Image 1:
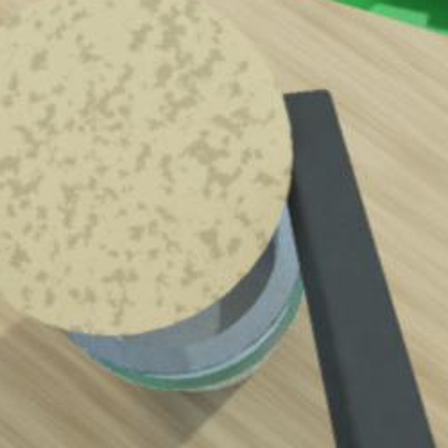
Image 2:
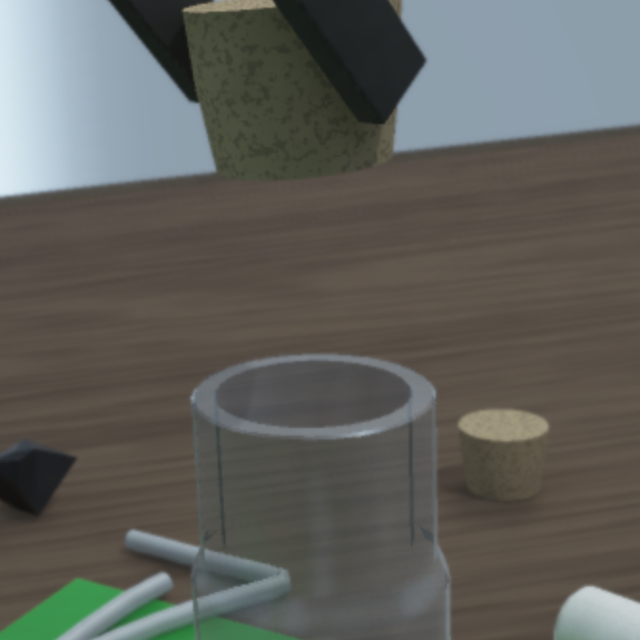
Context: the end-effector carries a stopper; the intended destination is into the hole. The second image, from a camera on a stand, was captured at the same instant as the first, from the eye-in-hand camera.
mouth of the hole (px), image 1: (164, 232)
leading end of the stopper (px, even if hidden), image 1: (143, 190)
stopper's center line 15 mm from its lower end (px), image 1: (123, 168)
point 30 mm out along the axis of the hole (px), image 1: (146, 197)
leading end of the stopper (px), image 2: (303, 162)
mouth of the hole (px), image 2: (311, 392)
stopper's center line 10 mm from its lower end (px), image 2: (298, 91)
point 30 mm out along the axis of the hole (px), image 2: (304, 191)
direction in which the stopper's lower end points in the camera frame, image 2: [0.12, 0.96, 0.24]
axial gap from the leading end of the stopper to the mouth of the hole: 34.2 mm
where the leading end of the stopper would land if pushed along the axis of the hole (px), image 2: (312, 391)
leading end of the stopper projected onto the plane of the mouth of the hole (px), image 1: (164, 231)

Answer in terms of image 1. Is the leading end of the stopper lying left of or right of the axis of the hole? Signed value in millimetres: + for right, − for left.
0.0

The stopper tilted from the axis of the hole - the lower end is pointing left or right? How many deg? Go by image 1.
2.2° right
